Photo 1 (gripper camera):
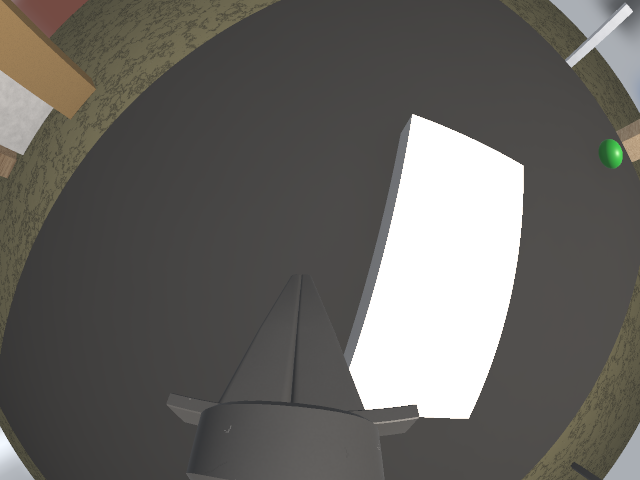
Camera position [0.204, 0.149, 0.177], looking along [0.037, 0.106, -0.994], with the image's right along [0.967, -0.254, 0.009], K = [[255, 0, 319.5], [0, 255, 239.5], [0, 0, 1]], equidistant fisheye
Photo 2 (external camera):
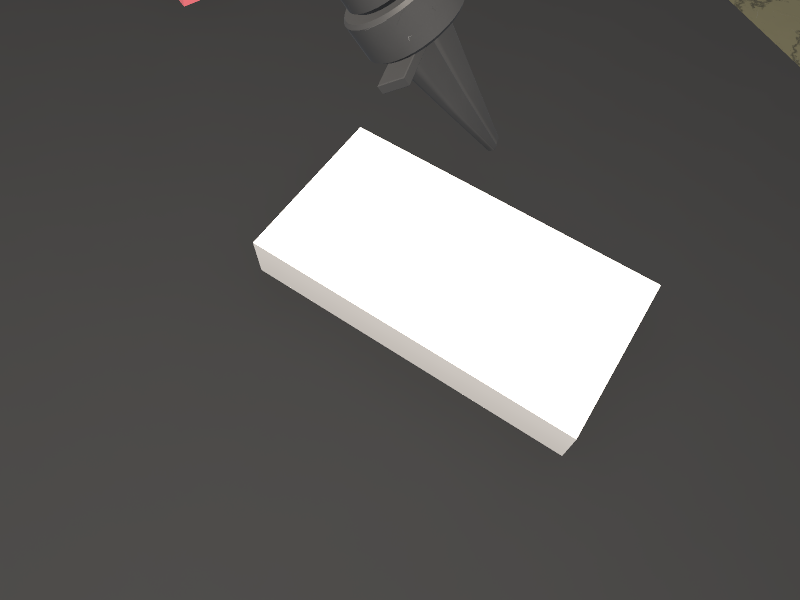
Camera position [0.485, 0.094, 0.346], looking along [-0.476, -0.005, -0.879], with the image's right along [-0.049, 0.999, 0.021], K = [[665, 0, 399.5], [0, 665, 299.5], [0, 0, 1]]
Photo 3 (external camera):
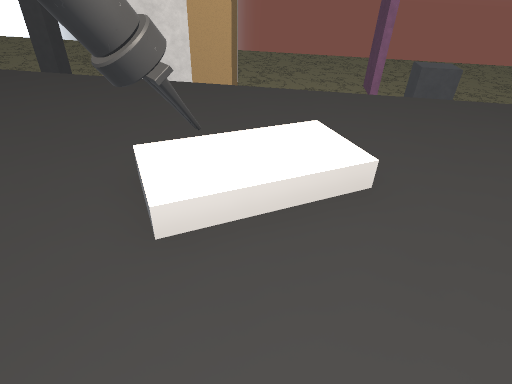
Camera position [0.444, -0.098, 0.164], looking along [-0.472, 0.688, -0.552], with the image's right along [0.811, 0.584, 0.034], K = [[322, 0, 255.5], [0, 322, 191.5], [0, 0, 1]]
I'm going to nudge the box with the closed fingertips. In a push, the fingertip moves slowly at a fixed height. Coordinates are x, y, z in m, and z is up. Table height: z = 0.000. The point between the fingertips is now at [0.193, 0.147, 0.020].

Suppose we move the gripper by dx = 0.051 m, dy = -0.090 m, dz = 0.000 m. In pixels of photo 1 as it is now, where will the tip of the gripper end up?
[408, 381]

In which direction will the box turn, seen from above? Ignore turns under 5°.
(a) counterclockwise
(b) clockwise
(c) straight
a
